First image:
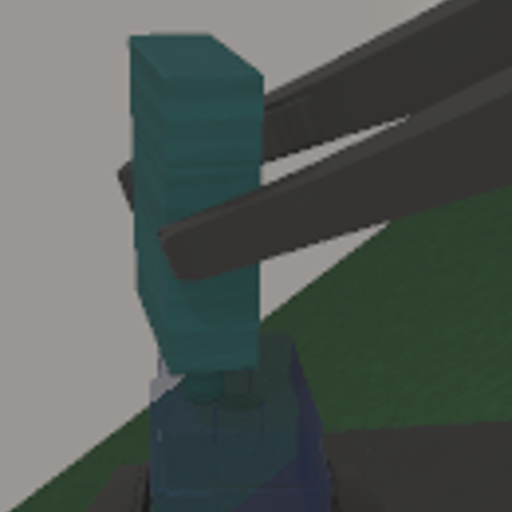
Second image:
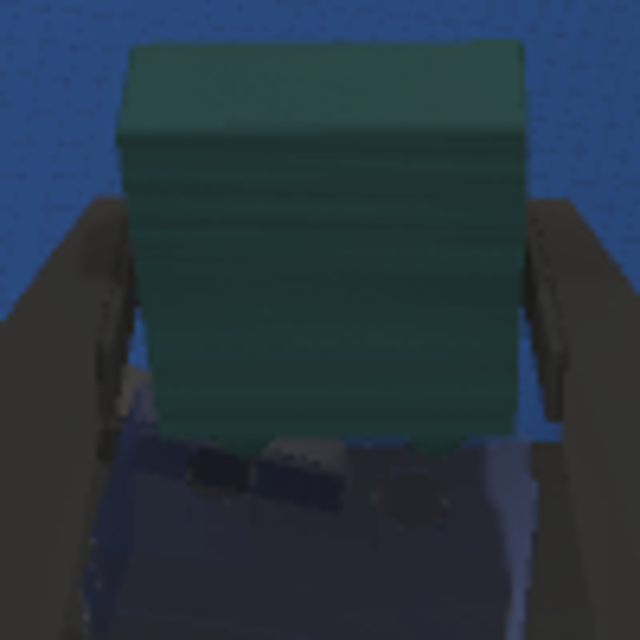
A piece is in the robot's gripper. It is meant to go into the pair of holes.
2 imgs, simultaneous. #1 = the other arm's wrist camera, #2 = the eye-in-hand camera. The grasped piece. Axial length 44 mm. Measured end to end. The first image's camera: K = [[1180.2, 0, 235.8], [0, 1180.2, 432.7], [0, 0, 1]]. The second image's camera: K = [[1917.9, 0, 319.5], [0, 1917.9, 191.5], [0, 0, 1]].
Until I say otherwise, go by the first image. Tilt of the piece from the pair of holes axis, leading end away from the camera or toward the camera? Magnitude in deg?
2° away
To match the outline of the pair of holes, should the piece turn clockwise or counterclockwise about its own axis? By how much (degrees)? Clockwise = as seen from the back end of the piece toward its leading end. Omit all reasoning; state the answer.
8° clockwise
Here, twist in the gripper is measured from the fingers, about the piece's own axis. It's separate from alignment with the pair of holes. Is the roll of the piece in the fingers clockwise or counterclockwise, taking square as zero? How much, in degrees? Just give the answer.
1° clockwise
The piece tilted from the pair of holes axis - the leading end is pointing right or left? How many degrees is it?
0°
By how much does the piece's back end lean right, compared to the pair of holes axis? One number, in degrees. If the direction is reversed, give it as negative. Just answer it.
0
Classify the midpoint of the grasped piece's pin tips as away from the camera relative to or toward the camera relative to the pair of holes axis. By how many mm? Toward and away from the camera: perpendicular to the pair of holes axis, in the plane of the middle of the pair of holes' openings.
1.2 mm away
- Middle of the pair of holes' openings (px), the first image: [232, 377]
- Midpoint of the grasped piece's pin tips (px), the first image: [192, 370]
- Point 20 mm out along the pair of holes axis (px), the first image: [232, 239]
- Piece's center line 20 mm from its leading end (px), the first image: [191, 234]
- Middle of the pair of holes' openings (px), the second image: [315, 484]
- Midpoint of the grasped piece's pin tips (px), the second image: [340, 437]
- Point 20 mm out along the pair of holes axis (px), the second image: [316, 339]
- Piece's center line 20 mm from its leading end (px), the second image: [333, 290]
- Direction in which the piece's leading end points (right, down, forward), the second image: [0.04, 0.74, 0.67]
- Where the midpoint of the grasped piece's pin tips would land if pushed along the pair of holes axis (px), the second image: [340, 441]
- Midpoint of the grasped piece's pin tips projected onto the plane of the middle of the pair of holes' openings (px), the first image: [192, 374]
